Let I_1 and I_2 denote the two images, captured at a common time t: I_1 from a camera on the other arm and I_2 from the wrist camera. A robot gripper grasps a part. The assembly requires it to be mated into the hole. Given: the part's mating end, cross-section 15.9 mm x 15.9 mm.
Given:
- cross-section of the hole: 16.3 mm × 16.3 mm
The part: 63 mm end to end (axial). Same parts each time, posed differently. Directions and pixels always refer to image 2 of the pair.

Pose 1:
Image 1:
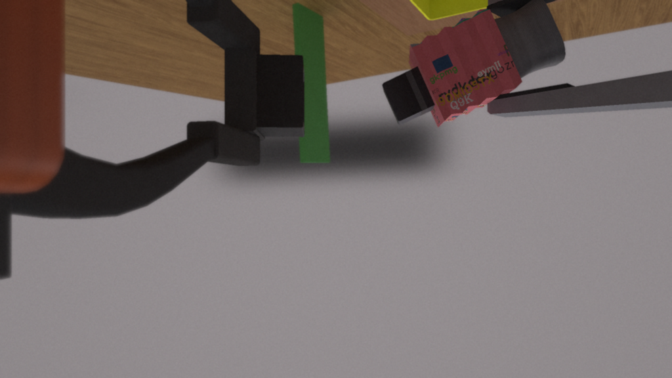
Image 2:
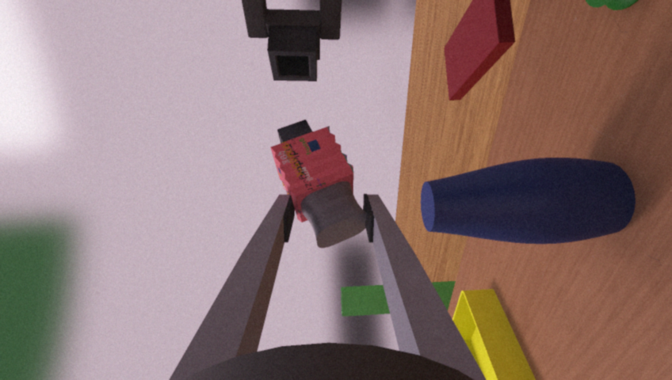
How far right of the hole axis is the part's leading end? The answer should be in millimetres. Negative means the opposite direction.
1.2
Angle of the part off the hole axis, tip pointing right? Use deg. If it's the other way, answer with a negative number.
-22.2
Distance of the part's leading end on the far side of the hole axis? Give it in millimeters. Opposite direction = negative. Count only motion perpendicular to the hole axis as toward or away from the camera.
10.4
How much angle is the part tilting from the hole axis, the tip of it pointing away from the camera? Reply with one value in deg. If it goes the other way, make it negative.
16.1

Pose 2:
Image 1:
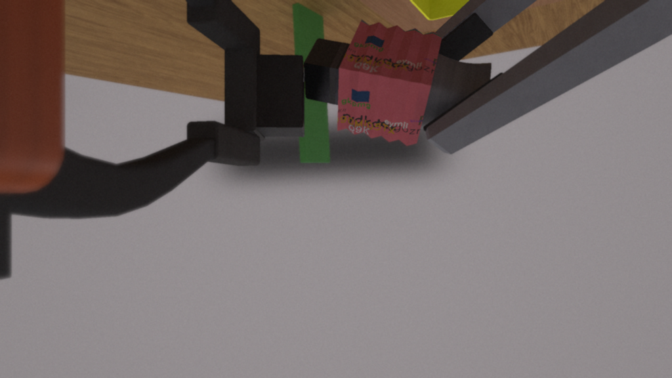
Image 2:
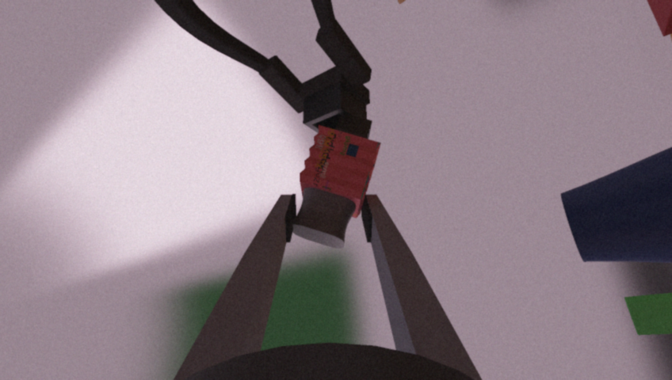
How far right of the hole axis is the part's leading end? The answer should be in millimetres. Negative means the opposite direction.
10.8
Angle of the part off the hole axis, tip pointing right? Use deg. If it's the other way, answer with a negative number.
17.7
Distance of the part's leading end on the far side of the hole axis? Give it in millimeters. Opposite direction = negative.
-5.4
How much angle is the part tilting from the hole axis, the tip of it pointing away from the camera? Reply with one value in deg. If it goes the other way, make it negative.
2.4

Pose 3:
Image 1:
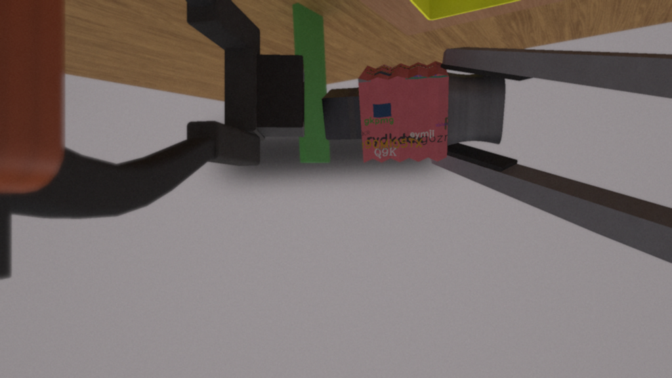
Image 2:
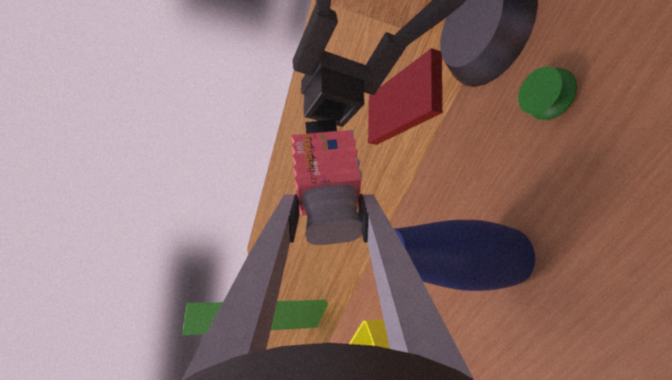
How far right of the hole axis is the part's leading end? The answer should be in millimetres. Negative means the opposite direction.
-6.6
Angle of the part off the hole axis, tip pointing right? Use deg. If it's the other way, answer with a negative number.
-6.4
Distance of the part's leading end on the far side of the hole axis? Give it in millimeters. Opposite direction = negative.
5.0
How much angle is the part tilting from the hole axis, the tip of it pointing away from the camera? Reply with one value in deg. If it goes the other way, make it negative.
13.3

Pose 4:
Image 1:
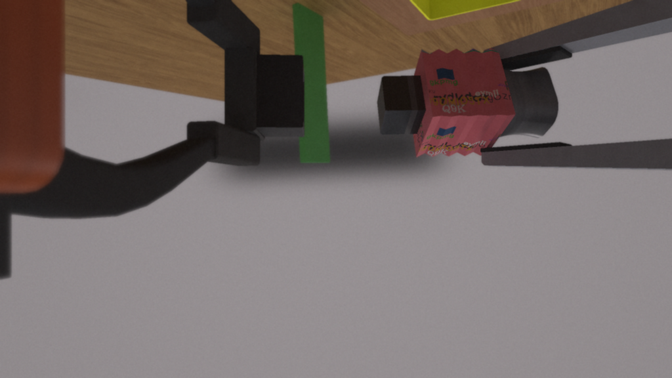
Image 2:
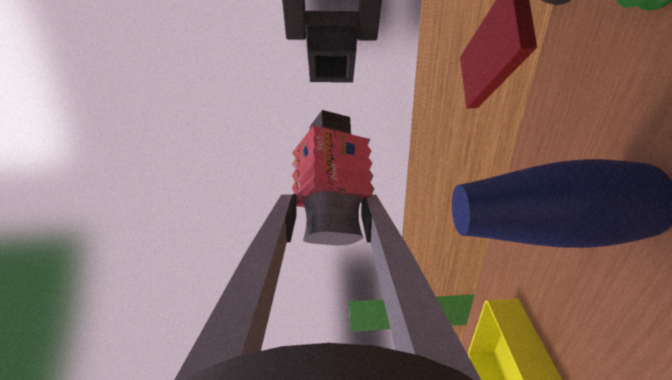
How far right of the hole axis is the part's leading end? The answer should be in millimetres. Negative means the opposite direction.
-1.1
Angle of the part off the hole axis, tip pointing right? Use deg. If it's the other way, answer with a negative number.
-1.6
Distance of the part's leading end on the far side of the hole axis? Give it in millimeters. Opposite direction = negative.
5.2
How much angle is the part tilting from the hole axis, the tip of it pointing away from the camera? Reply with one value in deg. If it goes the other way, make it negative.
0.8

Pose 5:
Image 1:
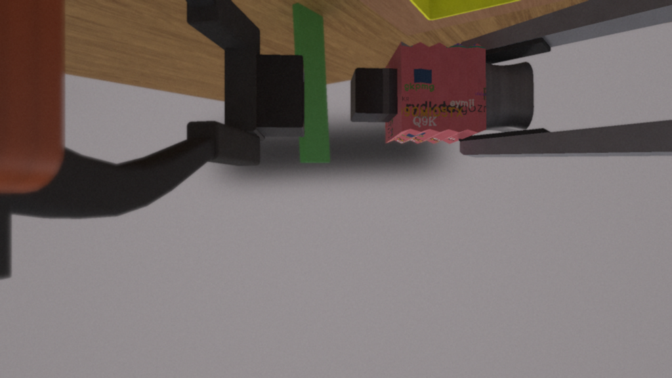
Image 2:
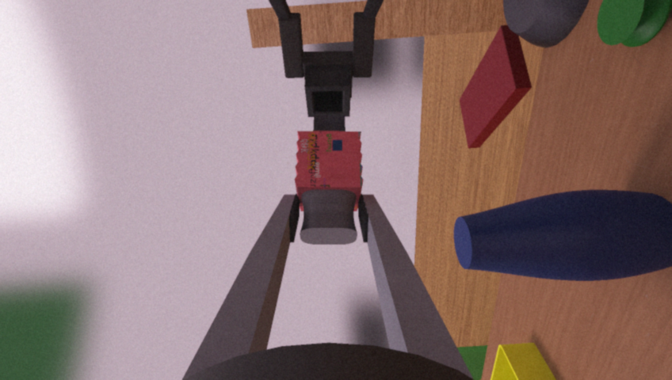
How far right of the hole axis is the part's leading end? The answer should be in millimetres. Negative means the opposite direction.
0.7
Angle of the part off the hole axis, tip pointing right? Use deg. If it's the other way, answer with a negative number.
0.0
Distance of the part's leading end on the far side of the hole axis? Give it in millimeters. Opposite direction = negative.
-2.8
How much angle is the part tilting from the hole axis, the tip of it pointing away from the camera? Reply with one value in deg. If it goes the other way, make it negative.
-1.2
